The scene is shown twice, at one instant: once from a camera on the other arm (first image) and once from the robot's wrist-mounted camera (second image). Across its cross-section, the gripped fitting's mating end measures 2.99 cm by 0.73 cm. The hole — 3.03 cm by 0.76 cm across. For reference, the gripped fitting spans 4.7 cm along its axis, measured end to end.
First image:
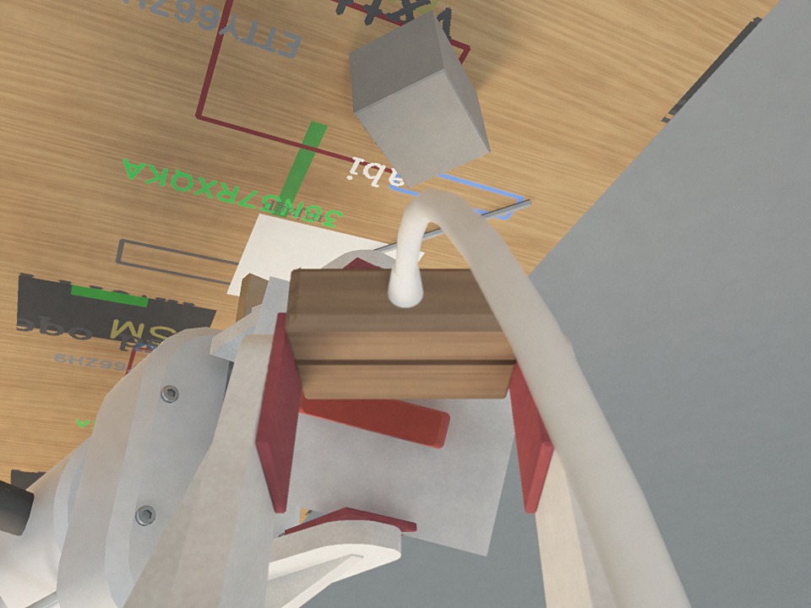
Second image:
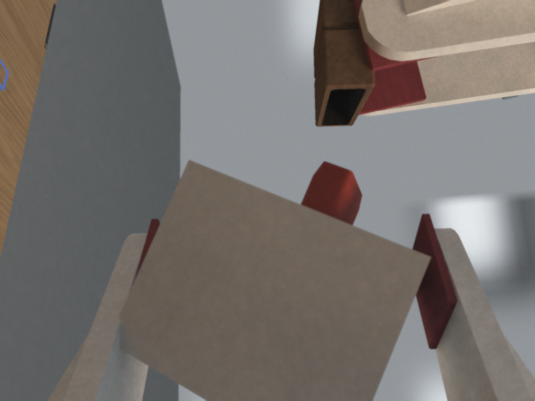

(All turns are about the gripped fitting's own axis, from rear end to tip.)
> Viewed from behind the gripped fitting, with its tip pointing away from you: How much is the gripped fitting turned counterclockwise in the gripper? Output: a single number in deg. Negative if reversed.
14
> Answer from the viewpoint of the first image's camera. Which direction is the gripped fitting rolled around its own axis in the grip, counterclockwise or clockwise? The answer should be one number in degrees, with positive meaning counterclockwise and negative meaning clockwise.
-14
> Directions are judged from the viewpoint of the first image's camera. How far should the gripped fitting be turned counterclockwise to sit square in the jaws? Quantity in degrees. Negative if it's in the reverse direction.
14
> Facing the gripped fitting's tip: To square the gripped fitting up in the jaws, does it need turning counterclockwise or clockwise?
Counterclockwise
